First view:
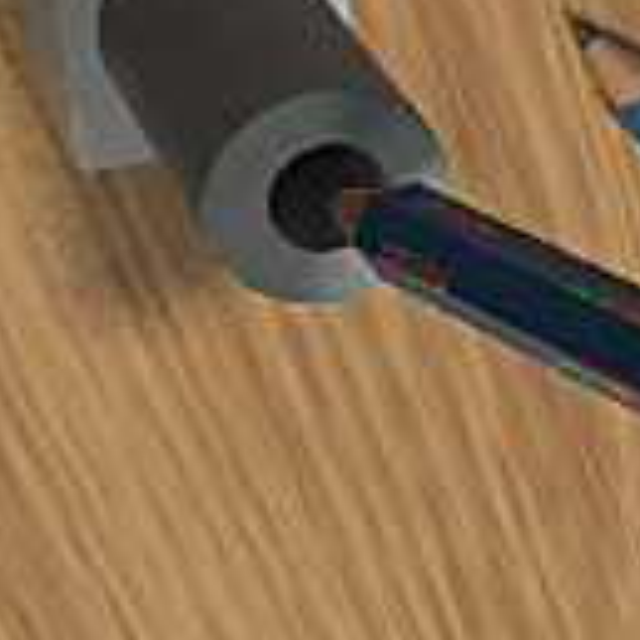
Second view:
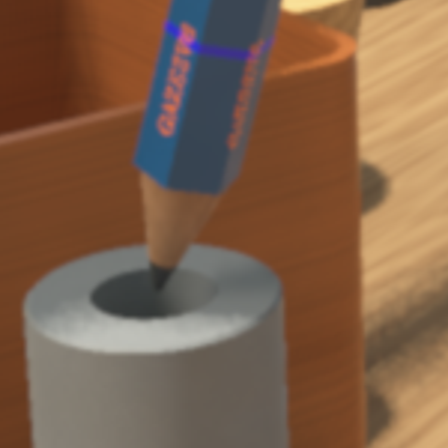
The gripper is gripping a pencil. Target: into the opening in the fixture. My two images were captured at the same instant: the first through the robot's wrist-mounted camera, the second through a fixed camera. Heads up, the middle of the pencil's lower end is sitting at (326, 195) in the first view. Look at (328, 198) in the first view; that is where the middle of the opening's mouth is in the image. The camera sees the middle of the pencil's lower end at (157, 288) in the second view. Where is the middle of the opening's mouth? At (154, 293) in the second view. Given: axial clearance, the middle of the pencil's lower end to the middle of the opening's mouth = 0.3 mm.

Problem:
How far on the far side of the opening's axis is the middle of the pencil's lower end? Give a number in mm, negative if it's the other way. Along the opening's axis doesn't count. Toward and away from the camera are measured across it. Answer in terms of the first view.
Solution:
-0.7
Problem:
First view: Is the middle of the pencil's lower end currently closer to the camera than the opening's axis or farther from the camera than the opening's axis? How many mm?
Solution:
Closer, 0.7 mm
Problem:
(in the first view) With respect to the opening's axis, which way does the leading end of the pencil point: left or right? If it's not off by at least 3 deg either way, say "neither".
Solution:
Left
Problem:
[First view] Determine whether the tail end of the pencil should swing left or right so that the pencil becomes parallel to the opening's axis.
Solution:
Left
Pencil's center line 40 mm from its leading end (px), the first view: (543, 301)
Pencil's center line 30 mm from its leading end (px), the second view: (220, 28)
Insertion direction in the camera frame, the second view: [-0.01, 0.95, 0.31]
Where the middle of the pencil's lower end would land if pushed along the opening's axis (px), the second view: (157, 290)
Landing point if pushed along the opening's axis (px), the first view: (325, 193)
